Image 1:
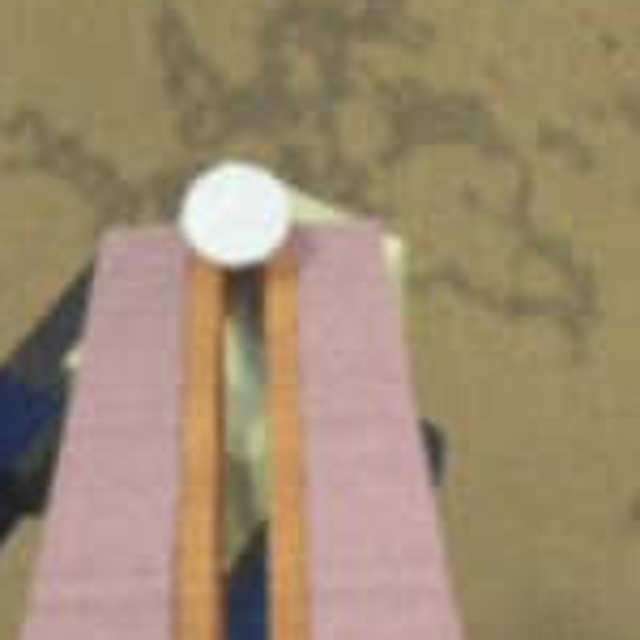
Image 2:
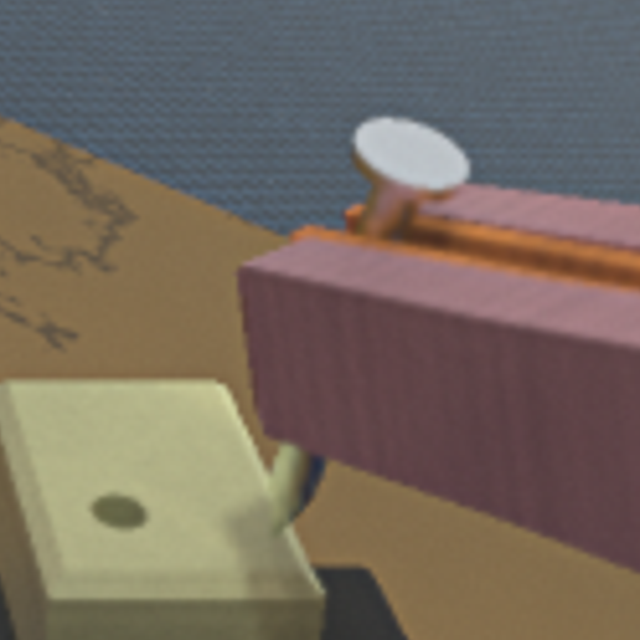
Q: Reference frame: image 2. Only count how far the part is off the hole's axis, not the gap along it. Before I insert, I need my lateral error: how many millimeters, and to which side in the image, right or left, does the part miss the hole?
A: 9.6 mm, right
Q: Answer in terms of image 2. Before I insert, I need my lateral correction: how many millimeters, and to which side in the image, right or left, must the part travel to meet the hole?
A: 9.6 mm, left
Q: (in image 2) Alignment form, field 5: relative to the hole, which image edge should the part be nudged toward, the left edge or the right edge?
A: Left edge
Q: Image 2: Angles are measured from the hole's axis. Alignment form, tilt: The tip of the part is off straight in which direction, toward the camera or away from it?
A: The tip is off straight by 8° away from the camera.
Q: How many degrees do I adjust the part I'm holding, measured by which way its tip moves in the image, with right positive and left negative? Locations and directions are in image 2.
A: 9°
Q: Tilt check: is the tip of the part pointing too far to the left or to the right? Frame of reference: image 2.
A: left
